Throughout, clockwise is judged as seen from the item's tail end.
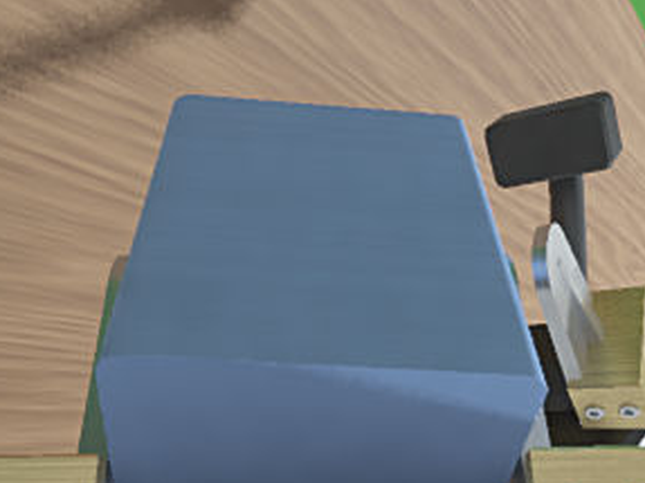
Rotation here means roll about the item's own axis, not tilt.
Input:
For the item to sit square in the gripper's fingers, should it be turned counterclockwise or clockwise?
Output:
counterclockwise
